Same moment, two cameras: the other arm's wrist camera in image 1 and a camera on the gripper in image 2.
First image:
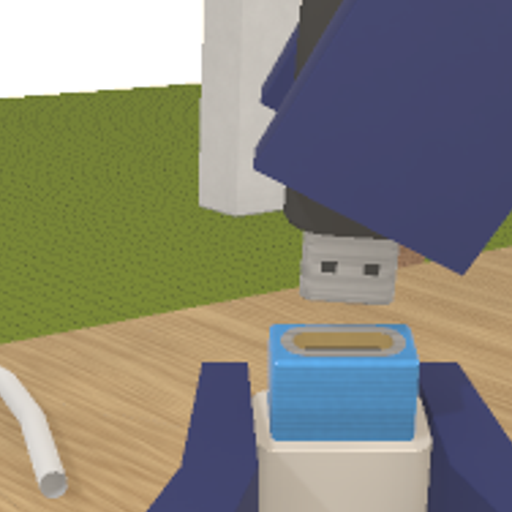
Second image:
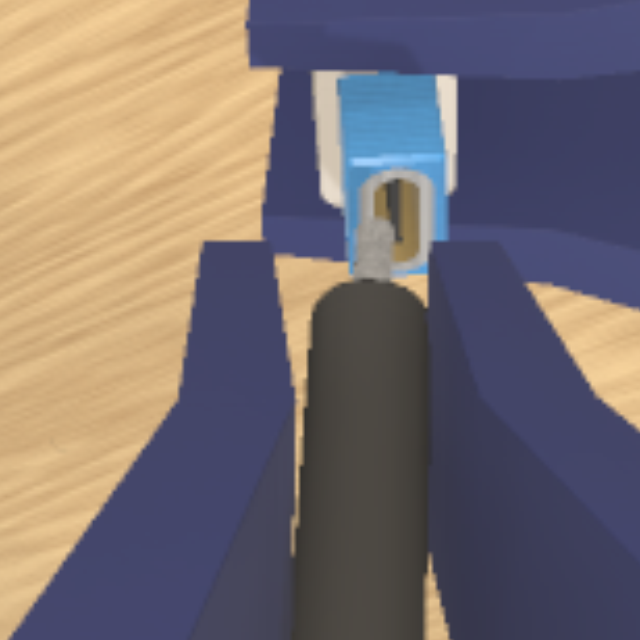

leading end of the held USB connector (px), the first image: (345, 298)
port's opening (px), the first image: (343, 341)
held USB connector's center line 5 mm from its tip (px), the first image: (351, 245)
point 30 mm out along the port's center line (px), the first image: (358, 13)
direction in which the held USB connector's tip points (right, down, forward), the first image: [-0.06, 0.96, 0.29]
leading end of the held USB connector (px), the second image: (374, 257)
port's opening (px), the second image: (397, 221)
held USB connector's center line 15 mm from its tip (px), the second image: (366, 436)
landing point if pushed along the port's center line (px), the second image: (370, 220)
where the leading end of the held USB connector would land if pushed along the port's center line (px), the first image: (344, 330)
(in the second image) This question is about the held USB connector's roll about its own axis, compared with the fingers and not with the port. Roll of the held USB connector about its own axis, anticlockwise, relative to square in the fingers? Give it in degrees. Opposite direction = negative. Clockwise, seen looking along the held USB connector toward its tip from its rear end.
2
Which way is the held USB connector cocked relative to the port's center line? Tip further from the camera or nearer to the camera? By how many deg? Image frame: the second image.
4° further
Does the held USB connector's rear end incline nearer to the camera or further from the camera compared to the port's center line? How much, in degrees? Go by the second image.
4° nearer
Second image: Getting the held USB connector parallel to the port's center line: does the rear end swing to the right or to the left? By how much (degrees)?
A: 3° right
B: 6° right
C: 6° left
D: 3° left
B
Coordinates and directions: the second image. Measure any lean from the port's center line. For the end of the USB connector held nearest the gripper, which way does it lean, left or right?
left
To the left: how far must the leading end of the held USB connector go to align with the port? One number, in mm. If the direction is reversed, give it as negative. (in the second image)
-2
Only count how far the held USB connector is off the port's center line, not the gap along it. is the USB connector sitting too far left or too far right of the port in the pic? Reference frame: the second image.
too far left
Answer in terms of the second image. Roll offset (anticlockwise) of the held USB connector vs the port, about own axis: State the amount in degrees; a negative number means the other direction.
-3
